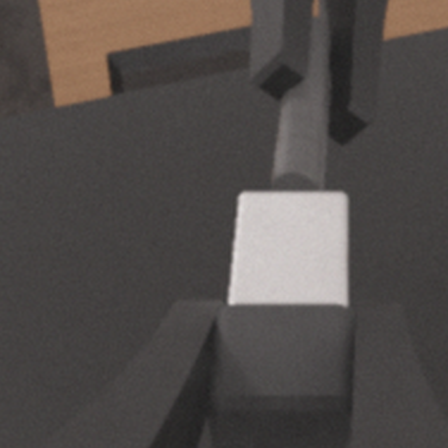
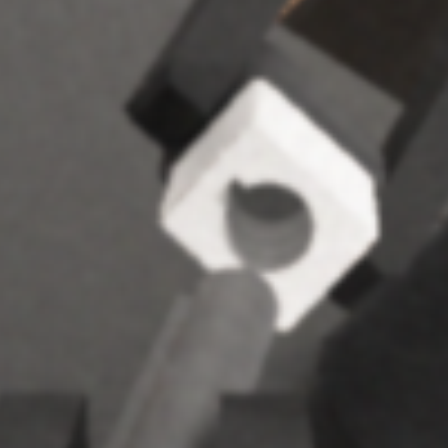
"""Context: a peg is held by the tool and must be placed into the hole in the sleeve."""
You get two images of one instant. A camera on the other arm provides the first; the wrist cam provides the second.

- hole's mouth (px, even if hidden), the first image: (295, 224)
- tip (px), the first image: (294, 190)
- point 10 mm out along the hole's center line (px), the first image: (297, 180)
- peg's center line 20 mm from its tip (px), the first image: (301, 130)
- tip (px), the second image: (237, 305)
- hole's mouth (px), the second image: (268, 227)
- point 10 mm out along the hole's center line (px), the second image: (266, 252)
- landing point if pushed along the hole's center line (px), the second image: (240, 270)
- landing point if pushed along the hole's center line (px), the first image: (291, 246)

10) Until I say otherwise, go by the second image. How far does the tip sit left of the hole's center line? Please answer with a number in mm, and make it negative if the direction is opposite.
+2.6

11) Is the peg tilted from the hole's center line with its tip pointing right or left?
right

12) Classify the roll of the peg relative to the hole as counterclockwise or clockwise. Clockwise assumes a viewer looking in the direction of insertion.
counterclockwise

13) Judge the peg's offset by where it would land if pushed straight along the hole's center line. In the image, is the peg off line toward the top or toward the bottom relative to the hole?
Toward the bottom

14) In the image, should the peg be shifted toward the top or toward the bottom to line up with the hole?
Toward the top

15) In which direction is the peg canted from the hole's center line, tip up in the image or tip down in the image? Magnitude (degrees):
7 deg up

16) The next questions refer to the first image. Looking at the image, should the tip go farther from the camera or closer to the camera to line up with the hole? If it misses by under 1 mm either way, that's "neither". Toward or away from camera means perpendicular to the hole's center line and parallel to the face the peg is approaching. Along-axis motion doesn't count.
closer

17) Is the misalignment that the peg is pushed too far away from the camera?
Yes
